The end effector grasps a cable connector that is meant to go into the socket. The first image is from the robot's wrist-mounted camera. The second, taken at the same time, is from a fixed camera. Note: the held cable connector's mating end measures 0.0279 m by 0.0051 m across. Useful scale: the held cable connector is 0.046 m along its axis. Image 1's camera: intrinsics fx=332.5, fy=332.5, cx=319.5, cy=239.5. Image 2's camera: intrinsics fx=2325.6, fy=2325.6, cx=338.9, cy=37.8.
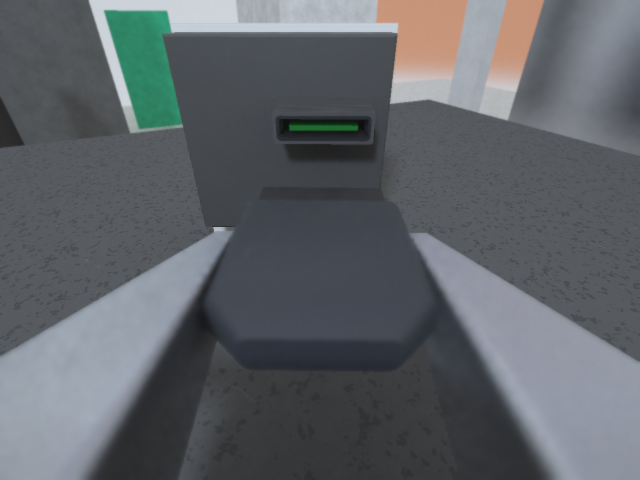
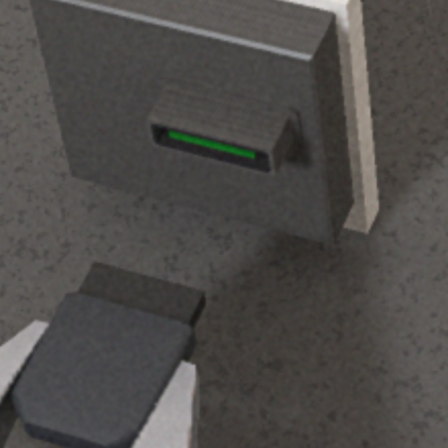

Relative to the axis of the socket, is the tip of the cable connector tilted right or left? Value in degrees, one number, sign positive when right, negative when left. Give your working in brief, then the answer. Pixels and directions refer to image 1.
Tip at (321, 196)
30 mm back along its center line: (321, 276)
If it were straight, that would be at (319, 277)
The difference has a component of 1.2 px right
At about 6.03 px/mm, that's 1.2 / 6.03 = 0.2 mm
Its rear end leans asin(0.2 / 30) = 0° that way
Answer: 0
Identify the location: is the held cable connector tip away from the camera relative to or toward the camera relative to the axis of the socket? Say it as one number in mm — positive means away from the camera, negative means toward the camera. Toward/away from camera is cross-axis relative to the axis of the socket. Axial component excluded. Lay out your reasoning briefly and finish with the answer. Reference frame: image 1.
Image 1: tip at (321, 196), socket at (323, 128)
Image 2: tip at (150, 282), socket at (210, 148)
Let g be the gap along the axis, d the offset away from image 1's camera, and s the offset to the right in image 1
s ≈ 0.1 mm
In image 1 it looks 15.6 mm out along the axis: 0.26 g + 0.96 d = 15.6
In image 2 it looks 34.0 mm out along the axis: 0.83 g + 0.52 d - 0.21 s = 34.0
Solving: g = 37.1 mm, d = 6.2 mm
Answer: +6.2
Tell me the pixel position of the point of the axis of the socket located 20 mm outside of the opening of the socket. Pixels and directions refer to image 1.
(322, 148)
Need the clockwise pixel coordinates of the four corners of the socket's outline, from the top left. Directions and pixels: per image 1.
(278, 119), (368, 119), (367, 138), (279, 137)
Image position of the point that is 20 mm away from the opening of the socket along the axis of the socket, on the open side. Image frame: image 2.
(177, 210)
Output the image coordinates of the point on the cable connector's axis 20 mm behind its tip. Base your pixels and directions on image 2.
(115, 349)
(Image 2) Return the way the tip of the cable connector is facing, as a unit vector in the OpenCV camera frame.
[0.35, -0.70, 0.63]
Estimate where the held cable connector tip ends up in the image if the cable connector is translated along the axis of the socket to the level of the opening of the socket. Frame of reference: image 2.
(212, 163)
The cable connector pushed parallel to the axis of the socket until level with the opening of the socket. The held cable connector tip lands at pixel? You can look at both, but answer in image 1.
(323, 147)
